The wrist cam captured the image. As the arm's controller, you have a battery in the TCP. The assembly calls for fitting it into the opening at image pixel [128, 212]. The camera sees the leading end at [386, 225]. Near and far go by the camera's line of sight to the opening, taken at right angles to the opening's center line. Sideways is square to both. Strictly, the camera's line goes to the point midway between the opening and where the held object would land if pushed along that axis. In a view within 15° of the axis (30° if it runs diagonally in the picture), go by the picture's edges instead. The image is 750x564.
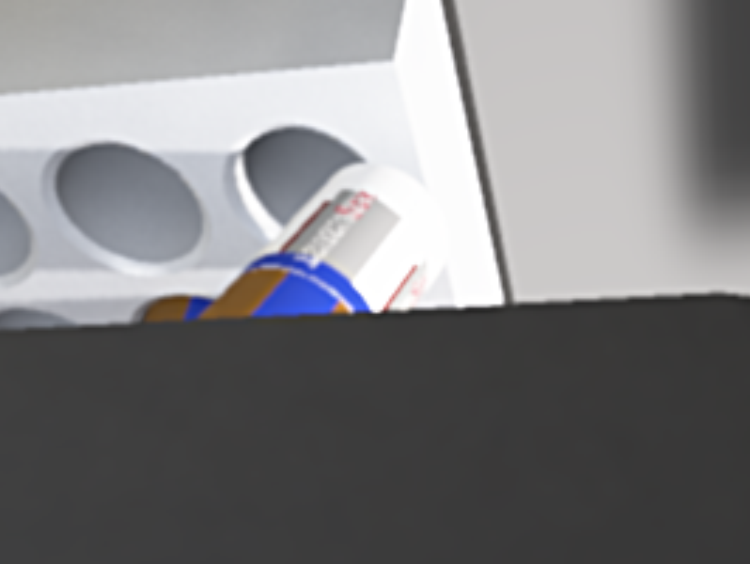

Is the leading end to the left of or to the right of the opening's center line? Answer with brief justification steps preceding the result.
Leading end at [386, 225], opening at [128, 212]
Gap along the axis ≈ 3.4 mm
Pushed straight in, it lands at [389, 211]
Its miss has a component of 248.8 px right
Scale that way ≈ 7.87 px/mm
Offset = 248.8 / 7.87 = 31.6 mm
So: Right
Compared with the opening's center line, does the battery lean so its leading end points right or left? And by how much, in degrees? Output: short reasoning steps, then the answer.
Leading end at [386, 225]
20 mm back along its center line: [325, 301]
If it were straight, that would be at [370, 317]
The difference has a component of 46.9 px left
At about 8.35 px/mm, that's 46.9 / 8.35 = 5.6 mm
Its tail end leans asin(5.6 / 20) = 16° that way, so its leading end points right
So: Right, 16°
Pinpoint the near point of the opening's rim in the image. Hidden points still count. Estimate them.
[139, 156]
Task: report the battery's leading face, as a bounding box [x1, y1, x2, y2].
[324, 162, 448, 283]
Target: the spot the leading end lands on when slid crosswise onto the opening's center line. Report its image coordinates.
[121, 226]
